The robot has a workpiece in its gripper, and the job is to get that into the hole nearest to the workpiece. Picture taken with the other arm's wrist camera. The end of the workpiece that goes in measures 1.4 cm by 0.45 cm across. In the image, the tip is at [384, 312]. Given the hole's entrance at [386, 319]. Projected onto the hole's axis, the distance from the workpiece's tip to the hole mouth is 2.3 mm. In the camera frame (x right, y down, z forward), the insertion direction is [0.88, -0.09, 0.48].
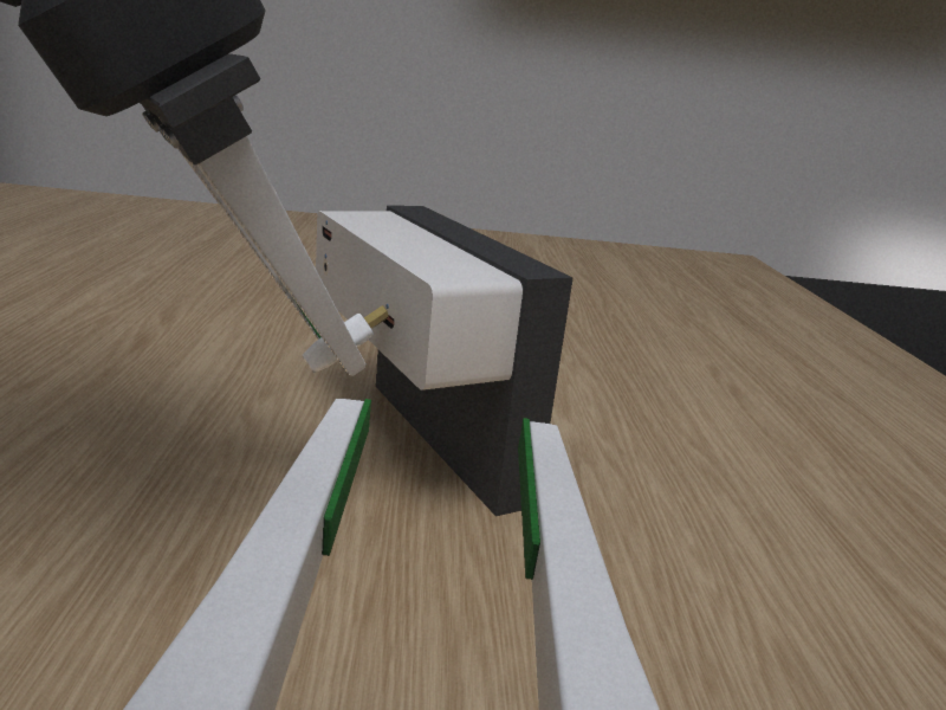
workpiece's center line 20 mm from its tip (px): [340, 342]
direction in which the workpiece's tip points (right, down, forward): [0.79, -0.57, 0.22]
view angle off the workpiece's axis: 80.9°
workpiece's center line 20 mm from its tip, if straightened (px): [333, 315]
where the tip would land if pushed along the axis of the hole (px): [390, 312]
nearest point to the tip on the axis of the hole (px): [381, 319]
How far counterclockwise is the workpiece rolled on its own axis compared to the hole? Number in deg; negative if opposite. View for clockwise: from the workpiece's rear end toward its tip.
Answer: +31.4
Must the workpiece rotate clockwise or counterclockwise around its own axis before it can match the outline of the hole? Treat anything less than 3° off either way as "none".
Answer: clockwise
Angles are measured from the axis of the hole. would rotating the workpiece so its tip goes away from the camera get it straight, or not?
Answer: yes
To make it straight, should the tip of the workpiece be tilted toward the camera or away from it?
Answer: The tip should be tilted 11.5° away from the camera.
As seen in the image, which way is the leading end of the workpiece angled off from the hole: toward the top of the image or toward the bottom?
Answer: top
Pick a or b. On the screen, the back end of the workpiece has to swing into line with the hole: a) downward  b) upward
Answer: b
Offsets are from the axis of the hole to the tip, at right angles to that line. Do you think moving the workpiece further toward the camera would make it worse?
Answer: Yes
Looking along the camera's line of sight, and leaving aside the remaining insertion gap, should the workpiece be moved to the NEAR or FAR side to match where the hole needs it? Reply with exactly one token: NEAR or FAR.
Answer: FAR
